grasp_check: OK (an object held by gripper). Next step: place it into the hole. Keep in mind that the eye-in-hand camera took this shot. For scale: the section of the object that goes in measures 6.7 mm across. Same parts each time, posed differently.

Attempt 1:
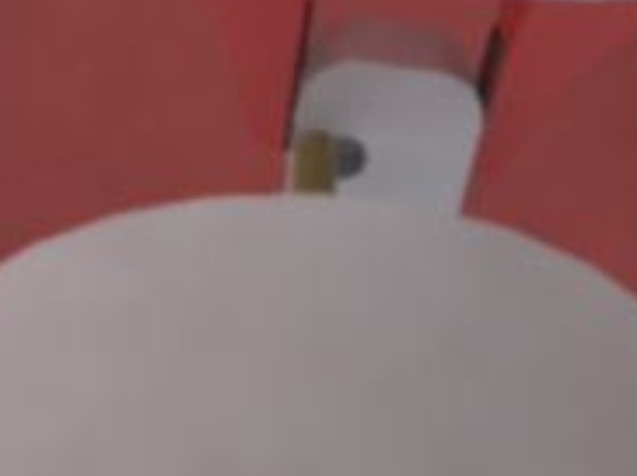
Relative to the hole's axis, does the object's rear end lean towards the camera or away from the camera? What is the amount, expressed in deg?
0 degrees
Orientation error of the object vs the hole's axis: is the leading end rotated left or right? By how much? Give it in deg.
0 degrees
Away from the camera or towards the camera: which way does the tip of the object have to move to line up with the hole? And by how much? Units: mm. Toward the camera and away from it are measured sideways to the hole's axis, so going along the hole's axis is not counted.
Away, 2.0 mm
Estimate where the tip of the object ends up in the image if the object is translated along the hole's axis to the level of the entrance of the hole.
[314, 146]

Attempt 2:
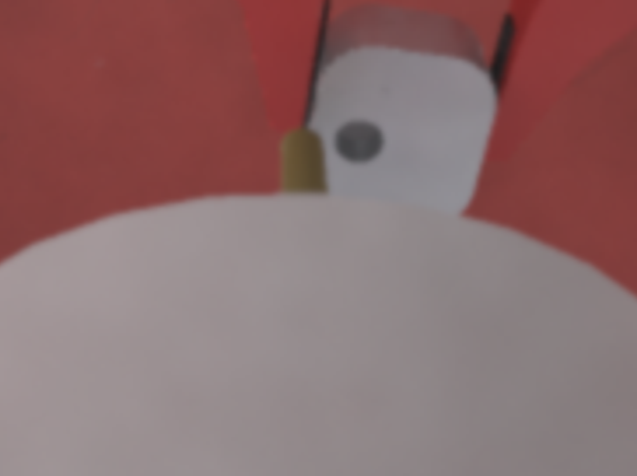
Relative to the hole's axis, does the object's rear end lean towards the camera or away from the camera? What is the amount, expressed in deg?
0 degrees
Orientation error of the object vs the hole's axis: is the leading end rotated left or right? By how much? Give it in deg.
Left, 4 degrees
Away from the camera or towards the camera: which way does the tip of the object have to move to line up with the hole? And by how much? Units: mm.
Away, 2.2 mm
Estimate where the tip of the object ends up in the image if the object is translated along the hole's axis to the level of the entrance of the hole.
[303, 129]
